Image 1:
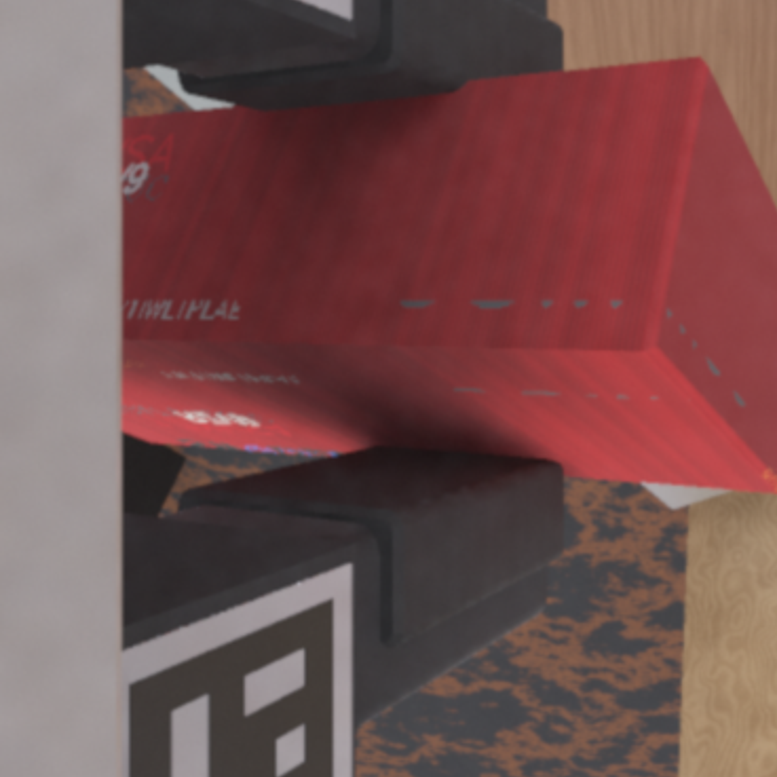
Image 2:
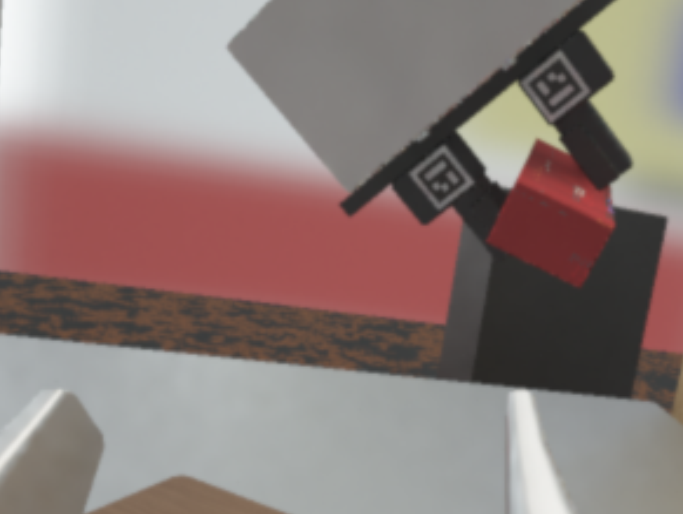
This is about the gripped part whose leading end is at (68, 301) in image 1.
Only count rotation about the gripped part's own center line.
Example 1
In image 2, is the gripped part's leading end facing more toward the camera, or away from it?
toward
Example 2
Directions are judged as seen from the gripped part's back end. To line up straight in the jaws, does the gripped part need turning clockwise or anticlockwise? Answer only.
anticlockwise
